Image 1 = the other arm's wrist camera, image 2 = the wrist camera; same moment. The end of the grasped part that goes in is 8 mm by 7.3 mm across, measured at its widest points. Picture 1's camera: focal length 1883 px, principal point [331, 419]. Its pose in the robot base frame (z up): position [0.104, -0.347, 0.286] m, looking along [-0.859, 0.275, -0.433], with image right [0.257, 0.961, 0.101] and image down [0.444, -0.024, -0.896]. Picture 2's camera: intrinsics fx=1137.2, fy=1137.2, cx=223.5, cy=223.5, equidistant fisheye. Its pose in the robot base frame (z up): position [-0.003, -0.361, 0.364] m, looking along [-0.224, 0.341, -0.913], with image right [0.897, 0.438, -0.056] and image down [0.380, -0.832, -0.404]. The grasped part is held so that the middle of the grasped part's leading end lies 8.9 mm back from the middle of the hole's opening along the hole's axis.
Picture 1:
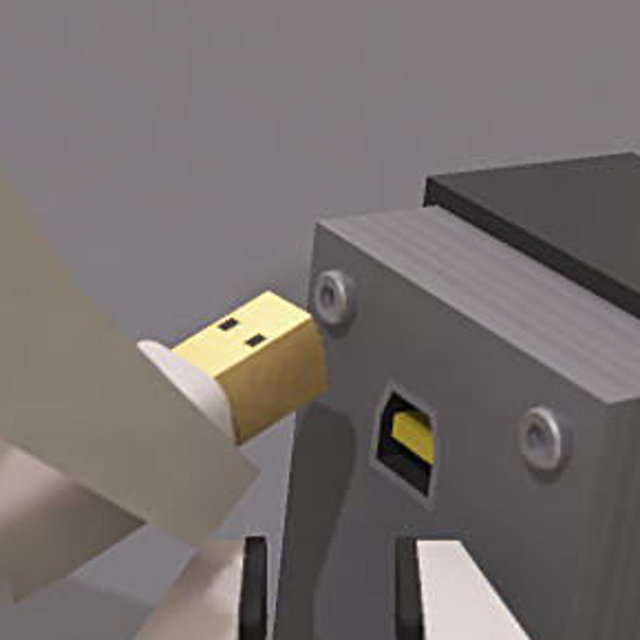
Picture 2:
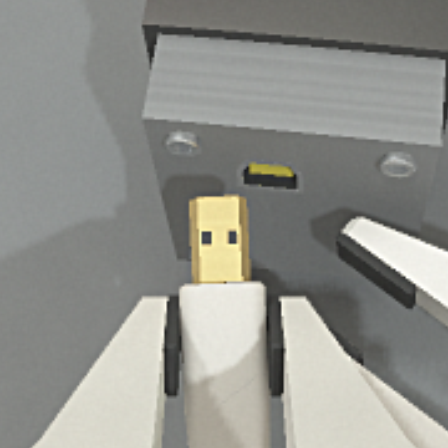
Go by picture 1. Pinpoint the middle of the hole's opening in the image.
[406, 441]

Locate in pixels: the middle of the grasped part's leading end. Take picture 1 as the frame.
[296, 336]

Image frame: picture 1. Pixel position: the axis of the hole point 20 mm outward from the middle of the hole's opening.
[213, 481]

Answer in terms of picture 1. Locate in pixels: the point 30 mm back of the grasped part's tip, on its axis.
[18, 509]

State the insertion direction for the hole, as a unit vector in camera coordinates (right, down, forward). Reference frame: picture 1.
[0.83, -0.16, 0.53]

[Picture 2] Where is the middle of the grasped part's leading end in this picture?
[217, 199]

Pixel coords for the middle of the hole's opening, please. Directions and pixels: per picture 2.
[270, 176]

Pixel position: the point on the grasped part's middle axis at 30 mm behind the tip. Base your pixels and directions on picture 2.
[227, 415]

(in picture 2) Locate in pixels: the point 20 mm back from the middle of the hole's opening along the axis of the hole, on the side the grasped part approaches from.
[253, 301]

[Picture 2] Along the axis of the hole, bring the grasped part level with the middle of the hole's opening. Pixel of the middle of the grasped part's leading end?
[226, 143]

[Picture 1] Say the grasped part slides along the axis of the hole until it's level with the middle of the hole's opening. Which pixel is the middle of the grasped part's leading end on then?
[379, 322]

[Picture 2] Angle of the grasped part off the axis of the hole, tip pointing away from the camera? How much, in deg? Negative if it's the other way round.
-16

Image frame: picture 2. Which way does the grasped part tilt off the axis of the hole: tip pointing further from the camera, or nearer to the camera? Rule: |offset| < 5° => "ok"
nearer

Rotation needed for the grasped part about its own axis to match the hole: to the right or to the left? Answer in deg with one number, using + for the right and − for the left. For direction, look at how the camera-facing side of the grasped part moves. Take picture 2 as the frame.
-4

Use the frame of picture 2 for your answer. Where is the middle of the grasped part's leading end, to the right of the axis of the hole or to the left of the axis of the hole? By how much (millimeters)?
left, 7 mm

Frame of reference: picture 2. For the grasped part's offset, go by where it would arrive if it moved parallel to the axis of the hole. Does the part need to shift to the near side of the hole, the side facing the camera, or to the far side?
far

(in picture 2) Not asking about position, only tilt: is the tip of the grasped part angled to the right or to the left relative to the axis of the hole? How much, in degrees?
left, 11°

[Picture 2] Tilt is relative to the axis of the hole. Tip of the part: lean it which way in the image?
Right

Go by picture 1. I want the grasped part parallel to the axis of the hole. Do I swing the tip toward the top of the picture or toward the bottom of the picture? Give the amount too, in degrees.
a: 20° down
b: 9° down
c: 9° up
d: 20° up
a

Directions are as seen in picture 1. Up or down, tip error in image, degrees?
Up 20°
